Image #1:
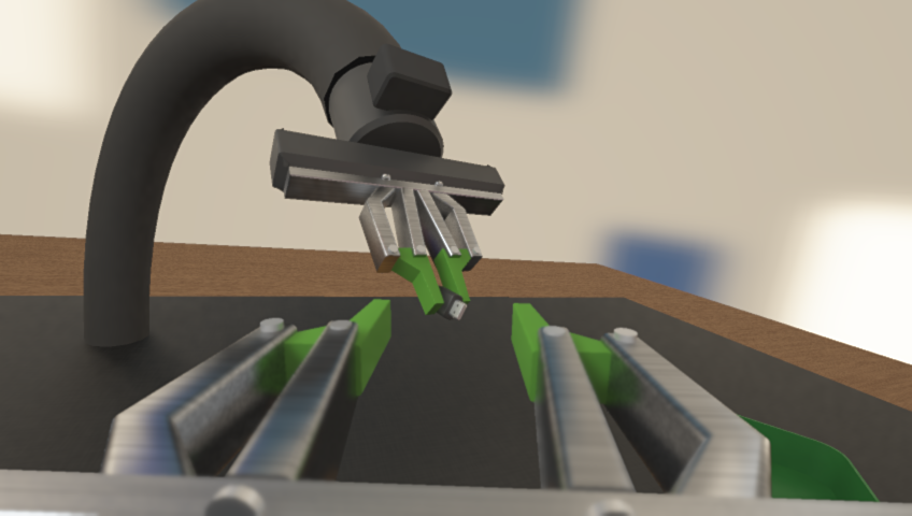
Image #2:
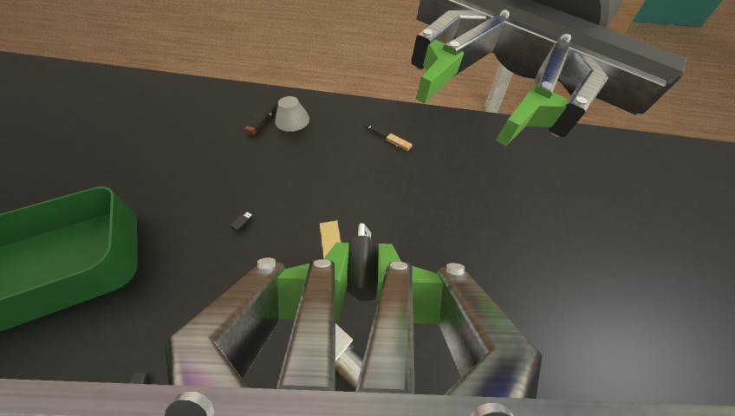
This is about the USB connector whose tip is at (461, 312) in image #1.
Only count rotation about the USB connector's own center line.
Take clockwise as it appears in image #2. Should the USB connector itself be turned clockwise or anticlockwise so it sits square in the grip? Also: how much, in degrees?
24° clockwise
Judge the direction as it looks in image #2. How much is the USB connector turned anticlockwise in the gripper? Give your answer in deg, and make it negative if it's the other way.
24
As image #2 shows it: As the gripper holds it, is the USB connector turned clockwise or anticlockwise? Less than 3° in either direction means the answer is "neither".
anticlockwise
